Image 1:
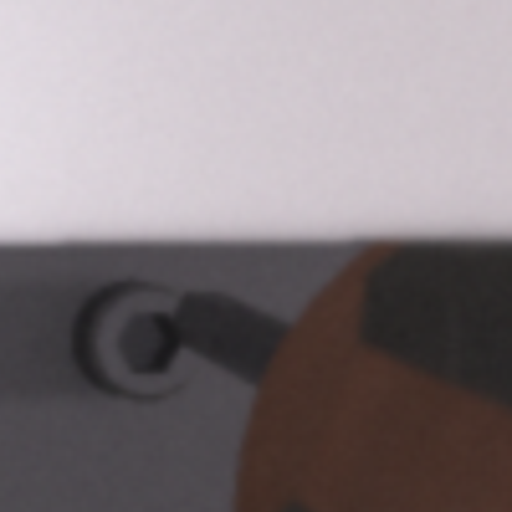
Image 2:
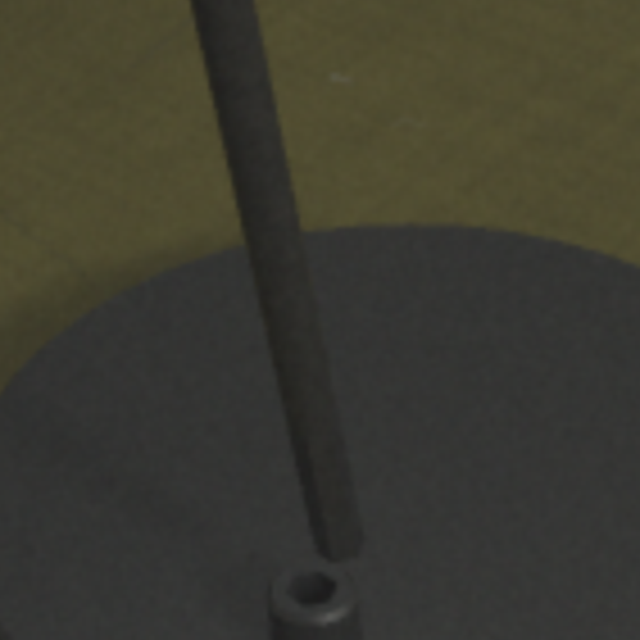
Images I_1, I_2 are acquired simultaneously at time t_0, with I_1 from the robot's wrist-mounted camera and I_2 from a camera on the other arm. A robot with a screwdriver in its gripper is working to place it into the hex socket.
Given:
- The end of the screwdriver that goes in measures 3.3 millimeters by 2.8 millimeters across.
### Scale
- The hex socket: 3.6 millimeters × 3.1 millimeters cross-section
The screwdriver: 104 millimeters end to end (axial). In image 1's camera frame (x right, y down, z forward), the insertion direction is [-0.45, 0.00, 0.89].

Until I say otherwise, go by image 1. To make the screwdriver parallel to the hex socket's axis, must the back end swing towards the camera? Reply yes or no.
No
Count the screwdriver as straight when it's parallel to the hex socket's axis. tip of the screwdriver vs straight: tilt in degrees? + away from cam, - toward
+4°
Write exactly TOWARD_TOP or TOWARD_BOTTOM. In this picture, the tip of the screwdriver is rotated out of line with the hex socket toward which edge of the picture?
TOWARD_TOP
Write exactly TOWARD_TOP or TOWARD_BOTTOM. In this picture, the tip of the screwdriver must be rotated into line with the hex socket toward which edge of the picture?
TOWARD_BOTTOM
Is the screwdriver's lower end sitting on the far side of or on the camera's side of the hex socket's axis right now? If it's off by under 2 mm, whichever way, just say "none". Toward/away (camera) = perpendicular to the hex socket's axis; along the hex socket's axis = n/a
none
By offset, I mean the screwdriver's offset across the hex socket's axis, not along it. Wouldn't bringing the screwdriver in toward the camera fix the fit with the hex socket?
Yes
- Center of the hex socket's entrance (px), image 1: [149, 342]
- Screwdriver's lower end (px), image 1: [200, 318]
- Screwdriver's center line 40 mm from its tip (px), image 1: [421, 432]
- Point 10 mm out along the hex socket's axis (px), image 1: [205, 353]
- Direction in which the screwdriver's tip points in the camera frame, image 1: [-0.38, -0.06, 0.92]
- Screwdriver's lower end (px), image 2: [341, 549]
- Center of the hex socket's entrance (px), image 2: [312, 589]
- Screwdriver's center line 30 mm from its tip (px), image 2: [243, 100]
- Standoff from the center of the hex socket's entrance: 3 mm
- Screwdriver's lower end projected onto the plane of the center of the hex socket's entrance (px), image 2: [344, 590]
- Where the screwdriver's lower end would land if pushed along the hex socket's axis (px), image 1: [182, 315]
